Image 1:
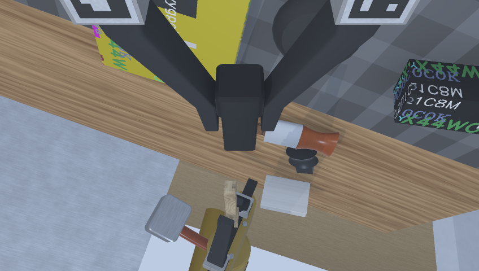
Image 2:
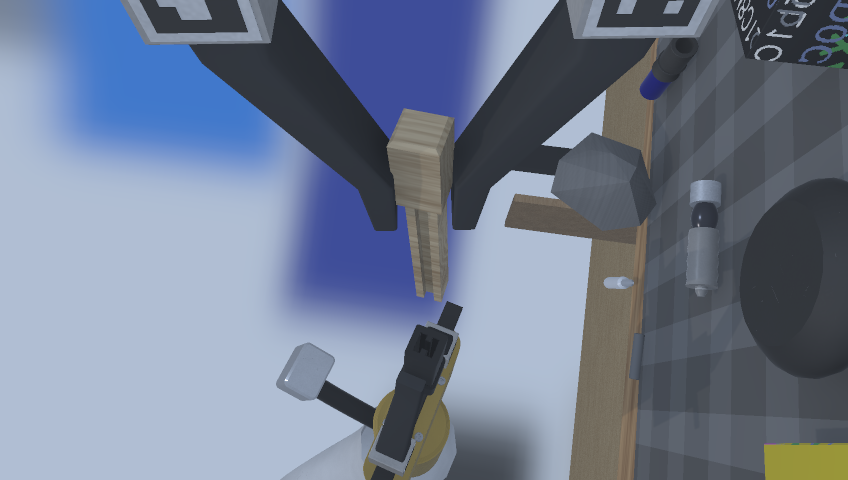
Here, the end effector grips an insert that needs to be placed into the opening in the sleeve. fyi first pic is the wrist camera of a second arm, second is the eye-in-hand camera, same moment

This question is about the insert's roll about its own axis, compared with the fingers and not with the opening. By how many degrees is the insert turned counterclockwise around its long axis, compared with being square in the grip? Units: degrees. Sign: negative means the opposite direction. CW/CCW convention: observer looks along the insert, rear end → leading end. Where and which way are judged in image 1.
-18
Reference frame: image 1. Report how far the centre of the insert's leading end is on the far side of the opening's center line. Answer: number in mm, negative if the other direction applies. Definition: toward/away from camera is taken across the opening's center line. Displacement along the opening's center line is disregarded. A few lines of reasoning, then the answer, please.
Image 1: leading end at x=229, y=185, opening at x=239, y=136
Image 2: leading end at x=432, y=288, opening at x=426, y=345
Let g be the gap along the axis, d the offset away from image 1's camera, and s the offset to the right in image 1
s ≈ -6.5 mm
In image 1 it looks 32.7 mm out along the axis: 0.48 g - 0.88 d - 0.04 s = 32.7
In image 2 it looks -0.9 mm across the axis (right is positive): 0.96 d + 0.28 s = -0.9
Solving: g = 69.3 mm, d = 1.0 mm
Final answer: 1.0
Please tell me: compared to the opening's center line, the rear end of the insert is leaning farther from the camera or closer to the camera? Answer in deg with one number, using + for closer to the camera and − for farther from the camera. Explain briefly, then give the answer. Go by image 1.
Leading end at x=229, y=185
50 mm back along its center line: x=231, y=213
If it were straight, that would be at x=231, y=207
The difference has a component of 6.4 px closer to the camera
At about 1.23 px/mm, that's 6.4 / 1.23 = 5.2 mm
Its rear end leans asin(5.2 / 50) = 6° that way, so its leading end points farther from the camera
Final answer: 6
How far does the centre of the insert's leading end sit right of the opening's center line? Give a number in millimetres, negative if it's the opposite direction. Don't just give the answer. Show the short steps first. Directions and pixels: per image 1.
Leading end at x=229, y=185, opening at x=239, y=136
Gap along the axis ≈ 69.8 mm
Pushed straight in, it lands at x=225, y=135
Its miss has a component of 13.8 px left
Scale that way ≈ 2.12 px/mm
Offset = 13.8 / 2.12 = 6.5 mm
Final answer: -6.5
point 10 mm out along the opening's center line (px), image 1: x=239, y=146
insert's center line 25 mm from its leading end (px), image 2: x=429, y=244
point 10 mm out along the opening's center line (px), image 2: x=427, y=336
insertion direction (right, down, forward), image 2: [-0.05, 0.49, 0.87]
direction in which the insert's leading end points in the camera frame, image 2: [0.05, 0.53, 0.85]
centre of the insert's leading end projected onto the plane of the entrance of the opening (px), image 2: x=421, y=359
